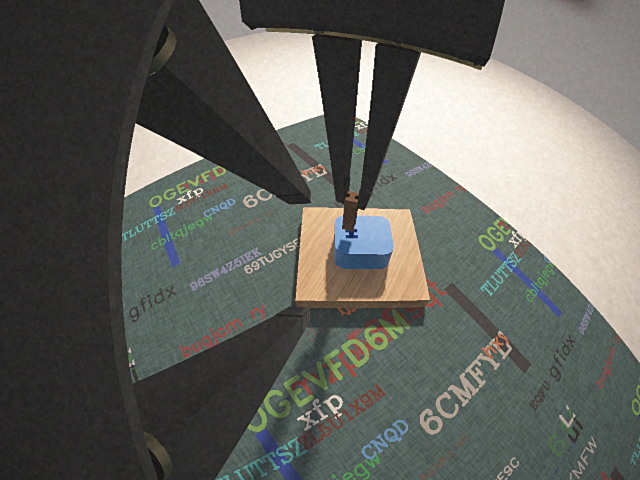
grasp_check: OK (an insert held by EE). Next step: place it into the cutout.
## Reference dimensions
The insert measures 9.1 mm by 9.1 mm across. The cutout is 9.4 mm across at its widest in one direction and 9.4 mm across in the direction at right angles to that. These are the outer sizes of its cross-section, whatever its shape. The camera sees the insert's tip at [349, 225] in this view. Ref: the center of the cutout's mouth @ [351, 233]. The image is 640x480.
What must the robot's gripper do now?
Swing the insert's top 3.7° farther from the camera, pivoting on its tip. Twist it 16.1° counterclockwise, as seen from its top. Move the insert 3 mm right. Then guide it straight in.
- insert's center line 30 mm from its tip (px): [352, 199]
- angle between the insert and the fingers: 0.0°
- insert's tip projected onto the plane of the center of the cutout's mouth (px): [348, 233]
